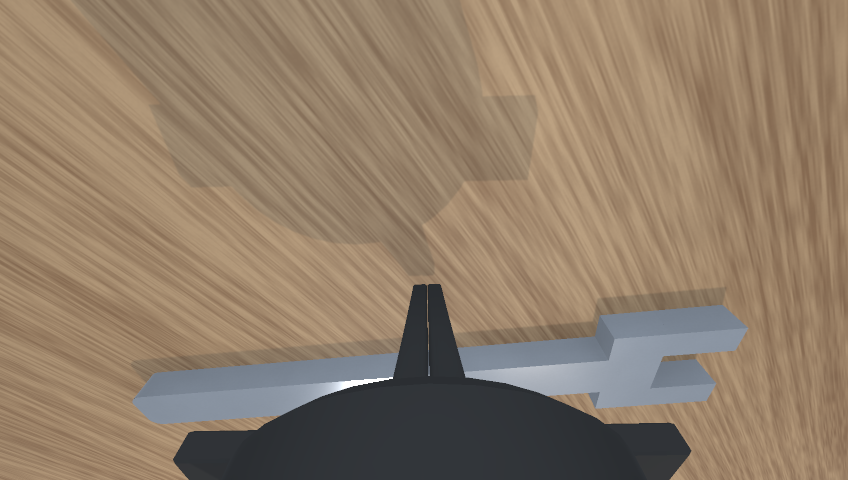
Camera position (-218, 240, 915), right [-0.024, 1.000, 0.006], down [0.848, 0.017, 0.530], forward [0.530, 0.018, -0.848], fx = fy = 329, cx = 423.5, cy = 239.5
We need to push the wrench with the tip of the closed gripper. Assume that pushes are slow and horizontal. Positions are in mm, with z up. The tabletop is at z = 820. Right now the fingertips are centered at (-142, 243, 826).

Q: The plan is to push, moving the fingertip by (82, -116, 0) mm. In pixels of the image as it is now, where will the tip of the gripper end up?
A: (180, 418)

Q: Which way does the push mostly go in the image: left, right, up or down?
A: left

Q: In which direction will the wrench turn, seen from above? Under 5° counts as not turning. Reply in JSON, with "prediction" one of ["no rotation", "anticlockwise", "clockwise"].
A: {"prediction": "anticlockwise"}

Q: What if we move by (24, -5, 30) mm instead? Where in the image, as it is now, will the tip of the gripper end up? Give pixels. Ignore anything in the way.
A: (411, 411)
